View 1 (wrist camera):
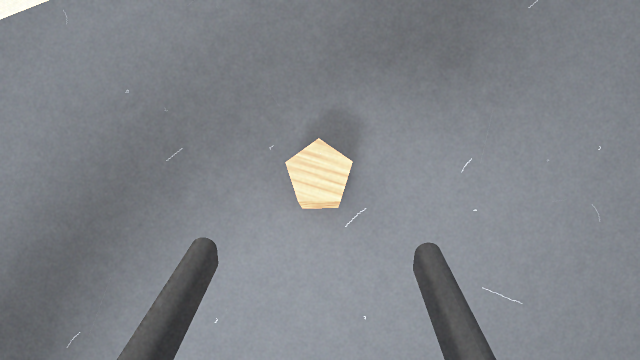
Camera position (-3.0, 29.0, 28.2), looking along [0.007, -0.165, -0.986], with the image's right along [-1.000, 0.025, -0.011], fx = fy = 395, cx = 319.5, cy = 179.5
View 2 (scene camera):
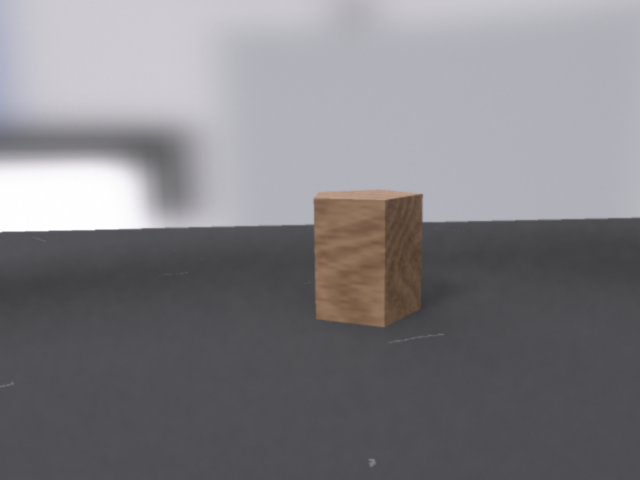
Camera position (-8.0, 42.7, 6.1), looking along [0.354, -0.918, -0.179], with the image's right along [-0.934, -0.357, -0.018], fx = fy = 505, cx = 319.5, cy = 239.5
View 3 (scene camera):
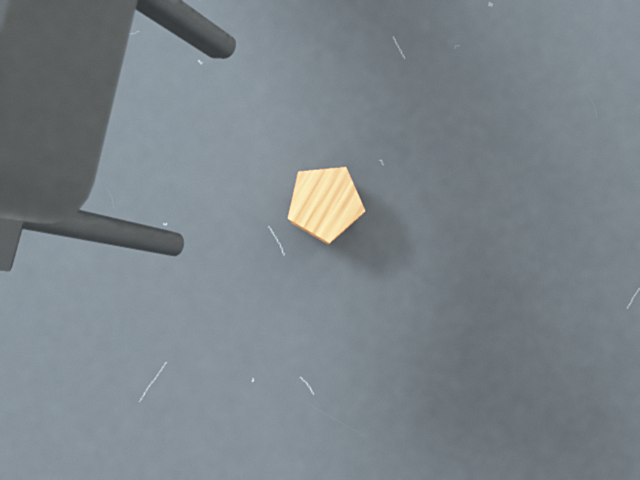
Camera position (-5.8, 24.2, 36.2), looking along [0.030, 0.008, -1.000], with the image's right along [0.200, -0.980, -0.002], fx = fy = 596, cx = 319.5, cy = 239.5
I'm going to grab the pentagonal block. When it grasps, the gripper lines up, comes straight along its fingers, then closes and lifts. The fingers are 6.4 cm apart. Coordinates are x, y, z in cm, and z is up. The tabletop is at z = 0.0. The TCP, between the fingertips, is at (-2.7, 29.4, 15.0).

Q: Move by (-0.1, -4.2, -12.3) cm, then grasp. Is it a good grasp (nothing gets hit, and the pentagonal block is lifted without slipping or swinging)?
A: Yes
